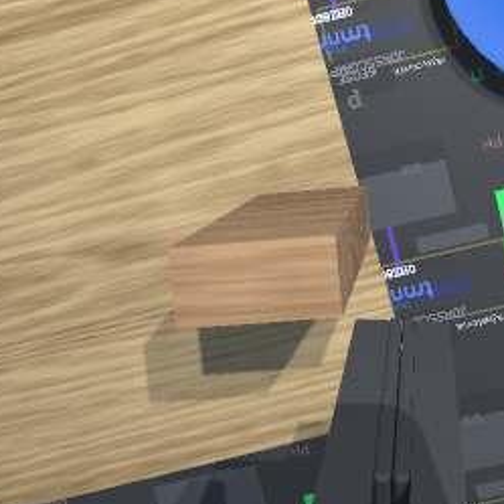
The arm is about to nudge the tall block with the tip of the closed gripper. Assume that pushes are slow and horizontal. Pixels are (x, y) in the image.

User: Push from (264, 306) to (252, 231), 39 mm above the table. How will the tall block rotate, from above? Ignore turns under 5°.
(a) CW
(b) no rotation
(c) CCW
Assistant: a
